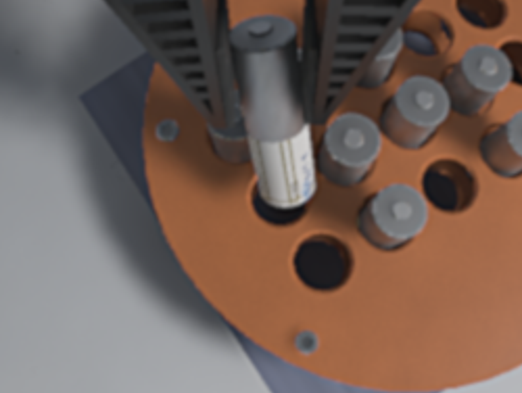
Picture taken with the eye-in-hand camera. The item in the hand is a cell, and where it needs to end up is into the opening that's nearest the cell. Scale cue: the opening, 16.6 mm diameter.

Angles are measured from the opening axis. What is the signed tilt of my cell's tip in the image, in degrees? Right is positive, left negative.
7°

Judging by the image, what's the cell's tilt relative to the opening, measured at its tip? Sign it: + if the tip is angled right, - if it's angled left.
7°

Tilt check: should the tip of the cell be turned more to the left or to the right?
left

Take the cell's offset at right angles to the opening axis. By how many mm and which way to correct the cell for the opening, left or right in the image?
2 mm left

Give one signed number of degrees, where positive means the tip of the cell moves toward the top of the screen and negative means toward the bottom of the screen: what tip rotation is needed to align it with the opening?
30
